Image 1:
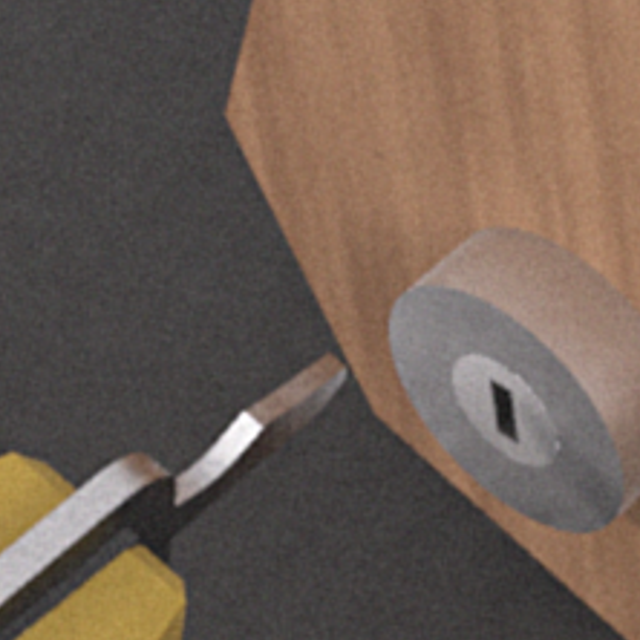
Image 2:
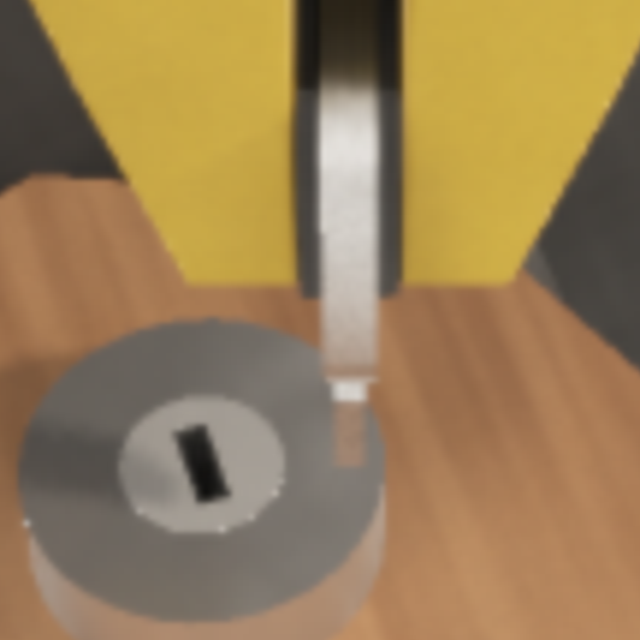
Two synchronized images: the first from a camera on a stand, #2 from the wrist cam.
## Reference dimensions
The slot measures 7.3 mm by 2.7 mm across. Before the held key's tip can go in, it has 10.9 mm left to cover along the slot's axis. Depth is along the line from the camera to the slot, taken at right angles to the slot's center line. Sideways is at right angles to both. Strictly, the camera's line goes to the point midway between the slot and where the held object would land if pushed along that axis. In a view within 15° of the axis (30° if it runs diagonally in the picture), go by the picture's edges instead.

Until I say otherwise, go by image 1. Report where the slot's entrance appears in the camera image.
(504, 411)
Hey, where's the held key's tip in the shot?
(336, 366)
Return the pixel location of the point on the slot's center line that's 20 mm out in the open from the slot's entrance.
(353, 546)
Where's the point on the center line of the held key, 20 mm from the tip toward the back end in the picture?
(174, 504)
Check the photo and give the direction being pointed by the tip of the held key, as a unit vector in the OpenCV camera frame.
[0.58, -0.55, 0.60]
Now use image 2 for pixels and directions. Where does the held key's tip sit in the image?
(350, 453)
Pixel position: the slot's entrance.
(201, 464)
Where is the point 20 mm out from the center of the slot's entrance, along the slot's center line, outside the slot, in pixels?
(186, 301)
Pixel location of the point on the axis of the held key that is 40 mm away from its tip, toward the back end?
(348, 60)
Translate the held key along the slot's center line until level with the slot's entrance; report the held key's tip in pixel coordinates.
(351, 536)
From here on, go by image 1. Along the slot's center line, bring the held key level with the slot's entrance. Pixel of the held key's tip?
(419, 295)
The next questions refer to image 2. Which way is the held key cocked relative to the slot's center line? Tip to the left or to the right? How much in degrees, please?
0 degrees
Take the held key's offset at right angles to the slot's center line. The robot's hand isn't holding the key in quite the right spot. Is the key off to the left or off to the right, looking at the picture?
It's off to the right.
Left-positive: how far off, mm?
-11 mm
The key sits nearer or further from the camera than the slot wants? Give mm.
Nearer, 7 mm.
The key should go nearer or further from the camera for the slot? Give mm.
Further, 7 mm.
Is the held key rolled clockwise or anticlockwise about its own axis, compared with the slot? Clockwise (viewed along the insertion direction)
Clockwise
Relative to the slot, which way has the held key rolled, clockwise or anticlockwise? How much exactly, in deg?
Clockwise, 18 degrees
